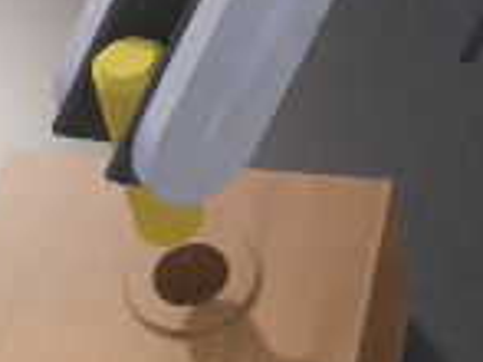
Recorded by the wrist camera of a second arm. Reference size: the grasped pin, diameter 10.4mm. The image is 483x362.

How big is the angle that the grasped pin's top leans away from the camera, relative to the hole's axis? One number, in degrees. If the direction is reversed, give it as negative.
0
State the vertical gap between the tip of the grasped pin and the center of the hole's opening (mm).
9.1 mm
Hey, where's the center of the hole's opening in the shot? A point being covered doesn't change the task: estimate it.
[190, 274]
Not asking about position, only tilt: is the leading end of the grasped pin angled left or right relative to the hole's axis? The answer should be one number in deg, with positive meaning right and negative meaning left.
0
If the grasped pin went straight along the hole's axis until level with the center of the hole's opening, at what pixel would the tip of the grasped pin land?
[181, 263]
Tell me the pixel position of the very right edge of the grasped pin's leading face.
[195, 218]
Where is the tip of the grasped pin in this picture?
[171, 224]
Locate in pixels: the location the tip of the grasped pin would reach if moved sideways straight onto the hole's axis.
[180, 235]
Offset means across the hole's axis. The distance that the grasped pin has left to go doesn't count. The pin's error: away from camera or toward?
Away from the camera.
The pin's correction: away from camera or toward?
Toward the camera.
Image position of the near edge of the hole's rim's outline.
[198, 304]
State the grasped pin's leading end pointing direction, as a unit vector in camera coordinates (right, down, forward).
[0.14, 0.75, 0.65]
